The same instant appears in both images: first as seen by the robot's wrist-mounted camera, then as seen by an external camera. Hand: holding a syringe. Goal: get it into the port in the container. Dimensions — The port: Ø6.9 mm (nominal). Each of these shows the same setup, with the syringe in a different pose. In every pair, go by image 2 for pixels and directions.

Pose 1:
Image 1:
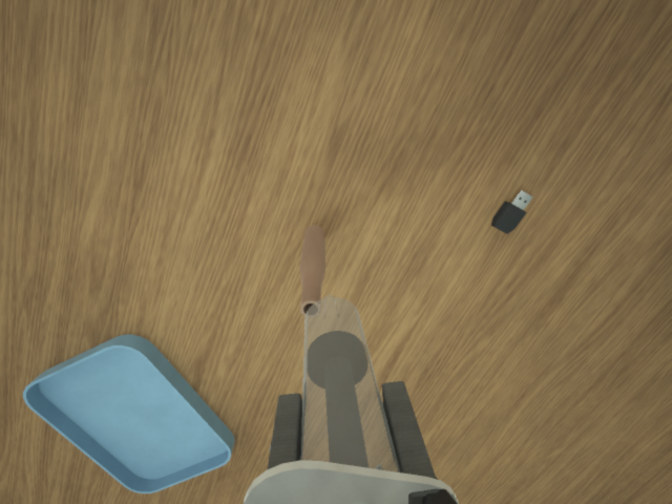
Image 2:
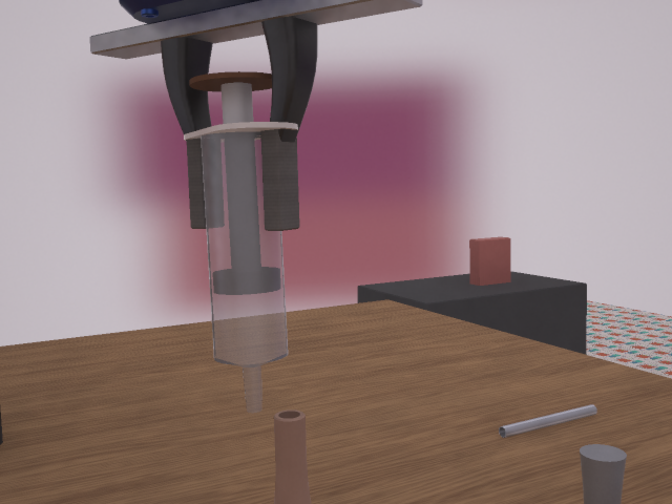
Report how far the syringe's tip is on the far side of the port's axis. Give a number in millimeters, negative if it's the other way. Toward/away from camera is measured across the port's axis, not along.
2.2

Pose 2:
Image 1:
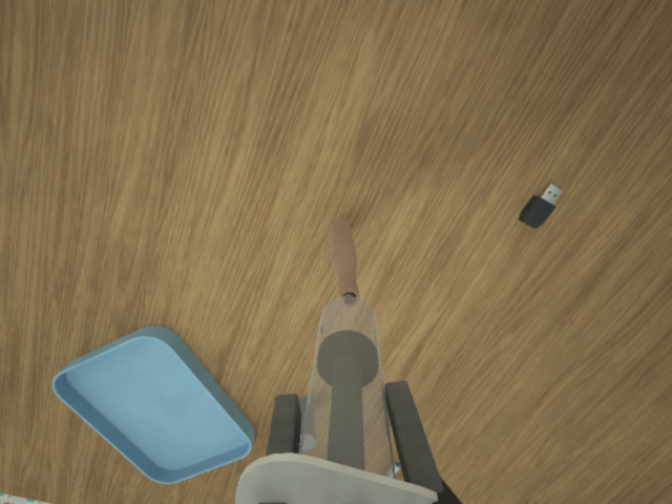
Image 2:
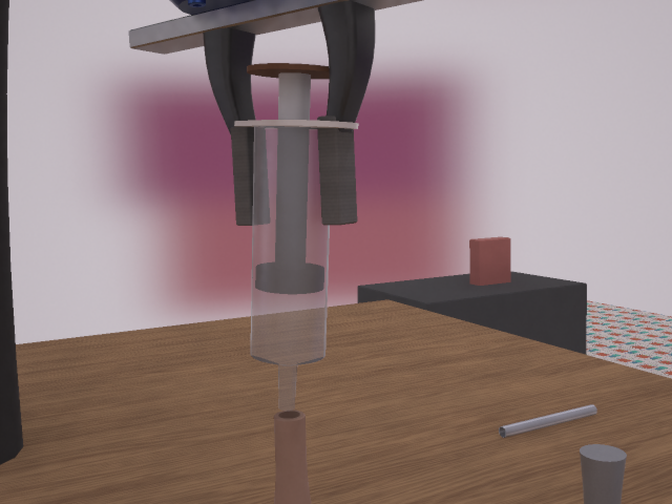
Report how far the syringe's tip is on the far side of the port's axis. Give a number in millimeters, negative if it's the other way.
-1.6

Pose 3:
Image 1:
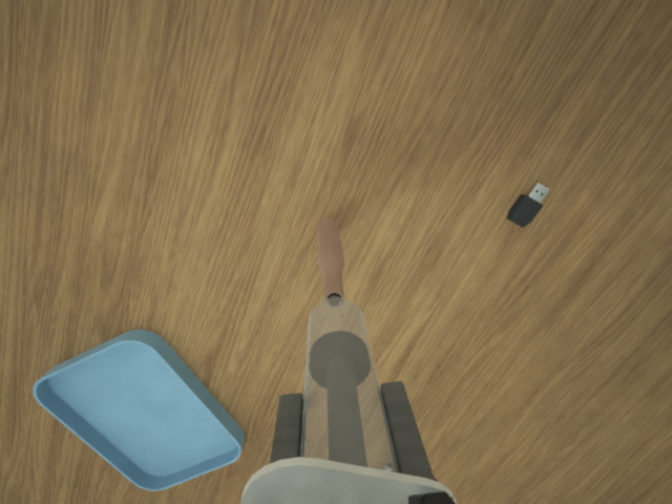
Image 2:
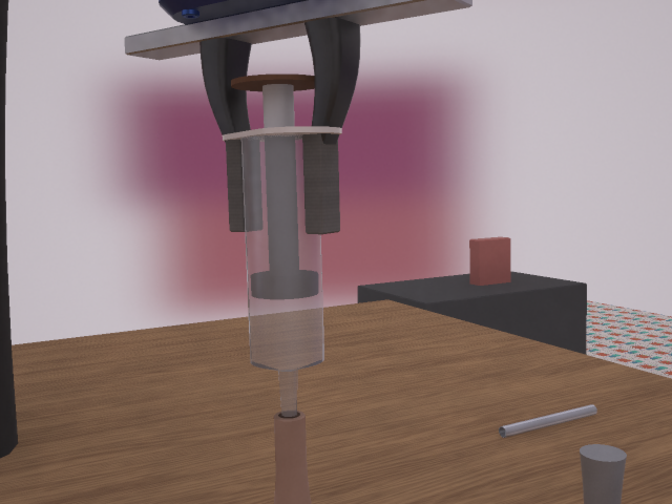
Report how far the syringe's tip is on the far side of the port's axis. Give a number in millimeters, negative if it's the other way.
0.0

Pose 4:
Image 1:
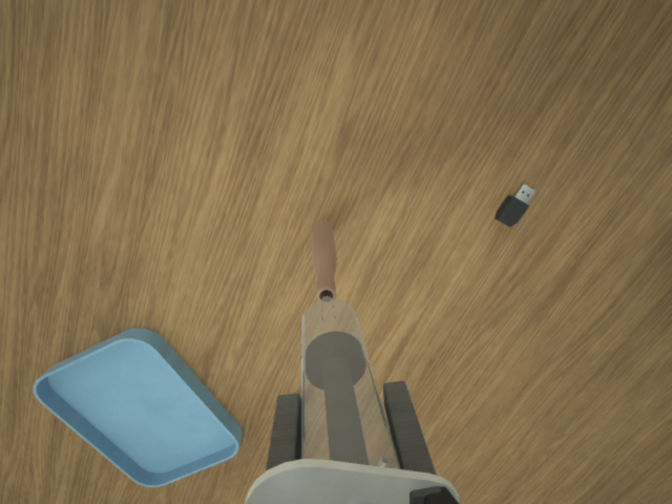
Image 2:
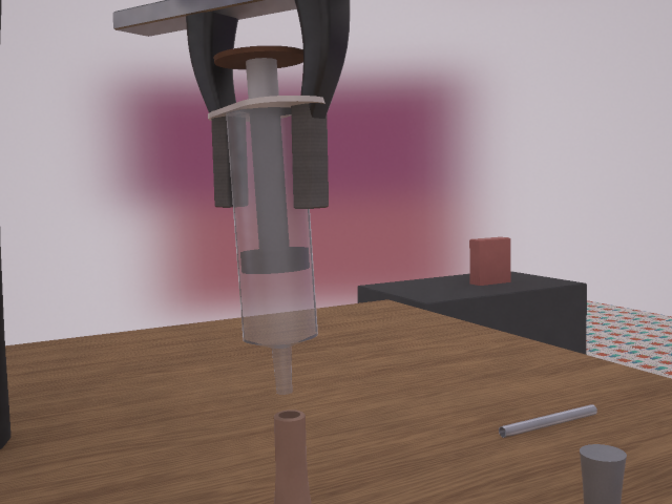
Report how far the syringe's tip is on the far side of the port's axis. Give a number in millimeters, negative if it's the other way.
-1.6

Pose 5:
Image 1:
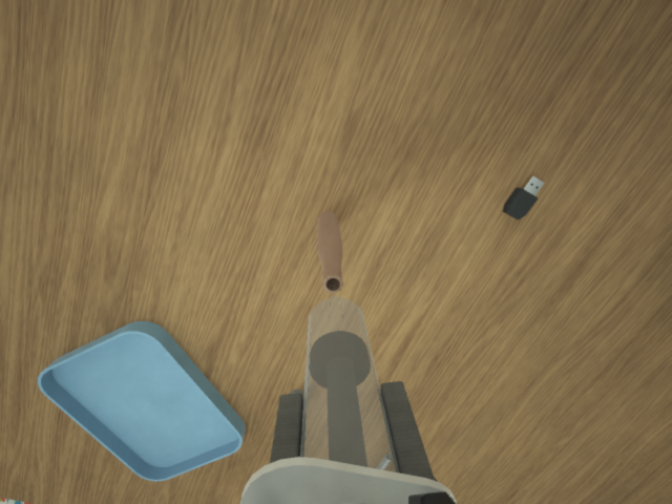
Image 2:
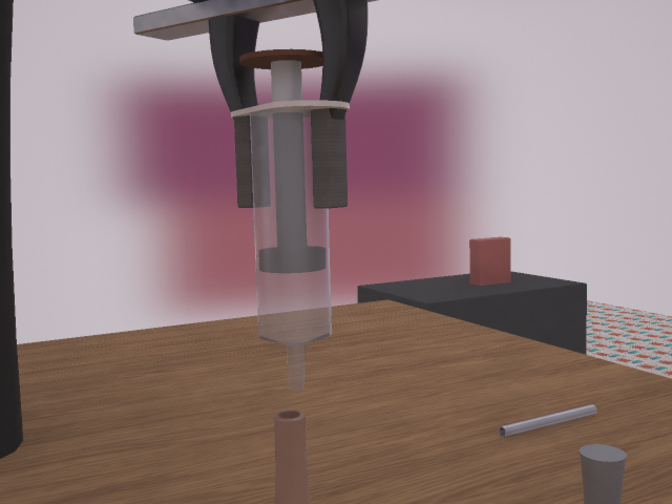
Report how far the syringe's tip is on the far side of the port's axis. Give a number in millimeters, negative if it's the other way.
3.2
